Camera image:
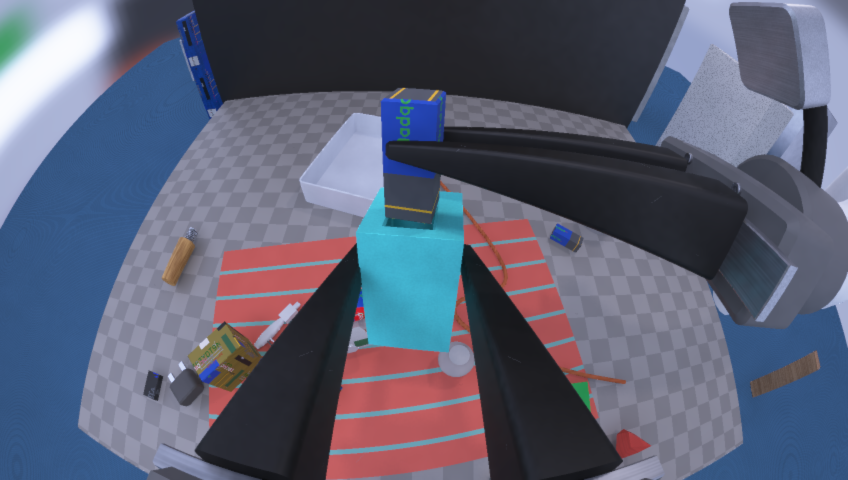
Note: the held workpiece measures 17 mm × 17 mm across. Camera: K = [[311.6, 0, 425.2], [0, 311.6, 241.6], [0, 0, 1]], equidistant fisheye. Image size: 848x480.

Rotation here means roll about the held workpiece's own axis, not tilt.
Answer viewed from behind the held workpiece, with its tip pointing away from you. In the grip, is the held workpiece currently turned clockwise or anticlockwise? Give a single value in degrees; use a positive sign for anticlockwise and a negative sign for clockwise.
0

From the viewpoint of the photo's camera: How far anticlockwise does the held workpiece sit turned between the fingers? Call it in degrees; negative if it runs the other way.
0
